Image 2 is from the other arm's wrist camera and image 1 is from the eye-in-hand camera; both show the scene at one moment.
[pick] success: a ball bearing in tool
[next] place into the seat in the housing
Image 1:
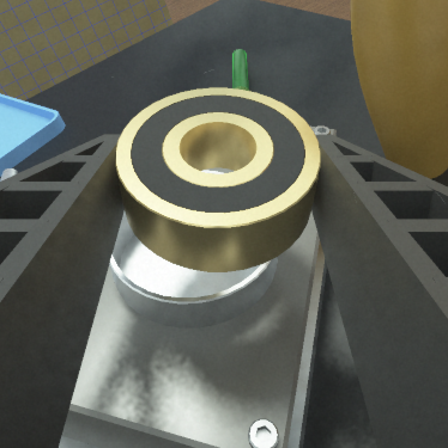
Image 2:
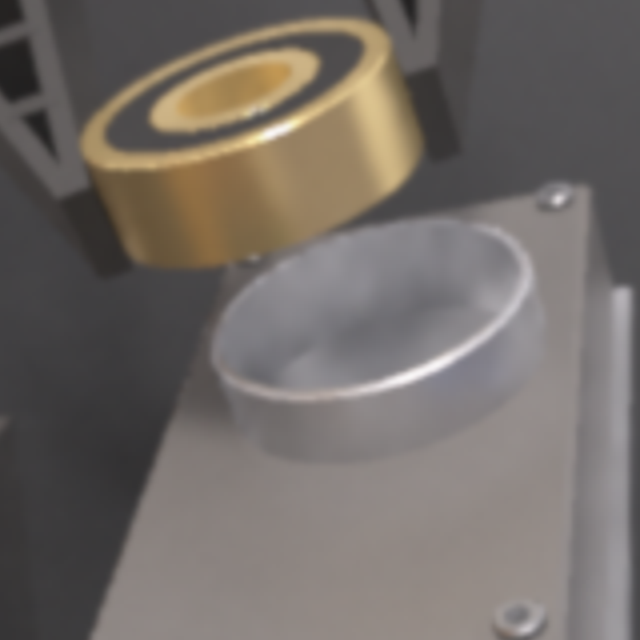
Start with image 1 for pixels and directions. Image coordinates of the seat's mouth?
[191, 226]
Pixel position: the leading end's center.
[218, 192]
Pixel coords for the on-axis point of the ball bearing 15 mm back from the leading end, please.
[218, 148]
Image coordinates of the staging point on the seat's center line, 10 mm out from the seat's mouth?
[189, 202]
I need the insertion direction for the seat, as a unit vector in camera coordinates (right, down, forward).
[0.04, 0.75, 0.66]
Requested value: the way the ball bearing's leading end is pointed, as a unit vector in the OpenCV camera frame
[0.00, 0.72, 0.69]
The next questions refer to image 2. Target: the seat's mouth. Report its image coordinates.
[368, 302]
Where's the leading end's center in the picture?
[272, 187]
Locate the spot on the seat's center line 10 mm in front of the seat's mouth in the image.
[350, 244]
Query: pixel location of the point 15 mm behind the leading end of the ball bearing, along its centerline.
[235, 93]
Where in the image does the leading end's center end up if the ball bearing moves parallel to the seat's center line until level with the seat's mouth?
[311, 300]
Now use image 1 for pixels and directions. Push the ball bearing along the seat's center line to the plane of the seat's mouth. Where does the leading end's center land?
[220, 242]
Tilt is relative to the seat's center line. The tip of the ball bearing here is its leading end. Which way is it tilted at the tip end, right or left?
left
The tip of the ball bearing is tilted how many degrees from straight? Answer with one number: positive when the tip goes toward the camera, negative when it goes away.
-3°
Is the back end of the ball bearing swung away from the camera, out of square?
No
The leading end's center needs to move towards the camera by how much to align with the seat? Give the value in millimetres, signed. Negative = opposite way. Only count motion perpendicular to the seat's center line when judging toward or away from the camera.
-6.8
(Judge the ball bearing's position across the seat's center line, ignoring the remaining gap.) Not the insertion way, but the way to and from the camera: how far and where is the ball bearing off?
6.8 mm too close to the camera
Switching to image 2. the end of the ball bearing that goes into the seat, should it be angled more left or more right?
left
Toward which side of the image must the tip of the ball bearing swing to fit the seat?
Left
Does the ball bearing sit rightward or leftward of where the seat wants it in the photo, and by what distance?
Leftward, 8.2 mm
